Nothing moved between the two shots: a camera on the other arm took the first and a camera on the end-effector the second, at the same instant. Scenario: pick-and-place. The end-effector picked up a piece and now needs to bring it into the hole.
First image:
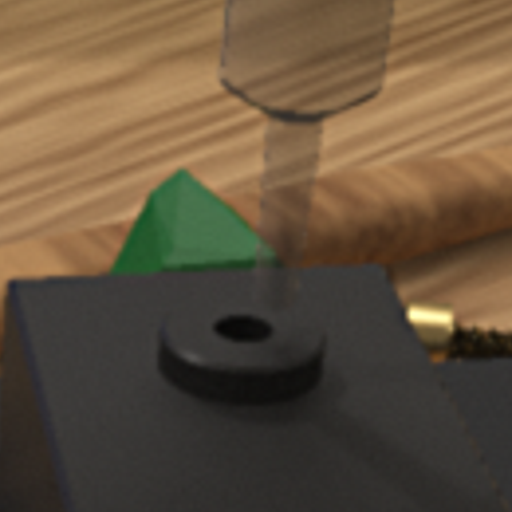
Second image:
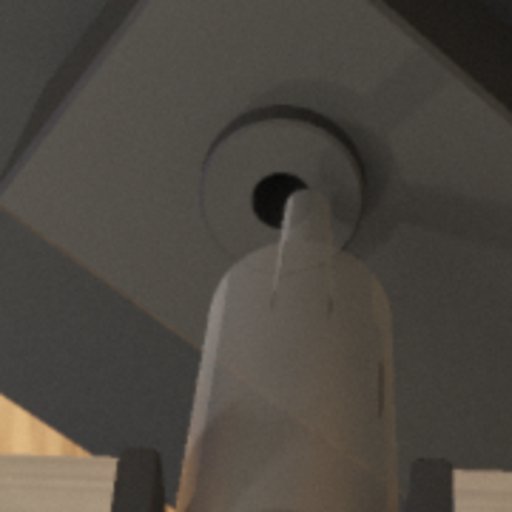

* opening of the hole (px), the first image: (243, 328)
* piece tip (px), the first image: (274, 300)
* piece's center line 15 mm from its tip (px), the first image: (293, 137)
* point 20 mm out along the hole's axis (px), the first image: (267, 113)
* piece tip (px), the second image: (307, 210)
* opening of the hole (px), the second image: (281, 201)
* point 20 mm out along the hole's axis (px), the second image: (270, 309)
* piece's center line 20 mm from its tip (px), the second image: (300, 323)
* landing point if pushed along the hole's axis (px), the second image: (309, 193)
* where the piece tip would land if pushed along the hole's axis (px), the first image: (269, 335)
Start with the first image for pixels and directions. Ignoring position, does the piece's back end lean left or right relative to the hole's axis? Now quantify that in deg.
0.0 degrees
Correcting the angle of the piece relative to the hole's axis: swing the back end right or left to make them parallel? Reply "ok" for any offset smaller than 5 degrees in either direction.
ok
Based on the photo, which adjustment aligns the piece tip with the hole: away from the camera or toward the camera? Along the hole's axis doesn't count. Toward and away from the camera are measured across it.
away
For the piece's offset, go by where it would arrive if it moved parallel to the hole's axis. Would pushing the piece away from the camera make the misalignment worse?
No
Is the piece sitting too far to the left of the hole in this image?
No
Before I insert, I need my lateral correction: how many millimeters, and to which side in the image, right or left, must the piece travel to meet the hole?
2 mm, left
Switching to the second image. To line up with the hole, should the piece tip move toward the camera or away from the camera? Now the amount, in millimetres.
away, 1 mm
